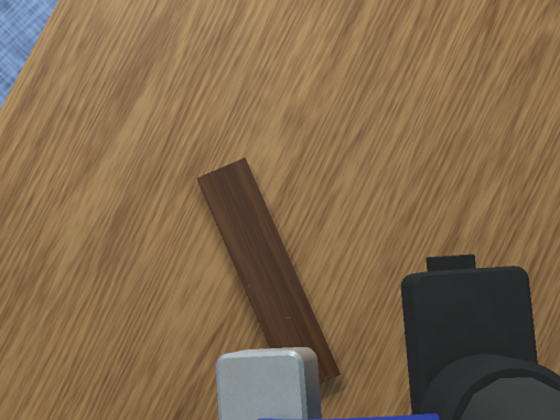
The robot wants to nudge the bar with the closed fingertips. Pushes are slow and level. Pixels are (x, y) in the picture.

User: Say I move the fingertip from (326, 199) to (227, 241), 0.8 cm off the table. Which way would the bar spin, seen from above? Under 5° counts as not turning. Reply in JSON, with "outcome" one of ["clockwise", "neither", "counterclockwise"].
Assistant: {"outcome": "counterclockwise"}
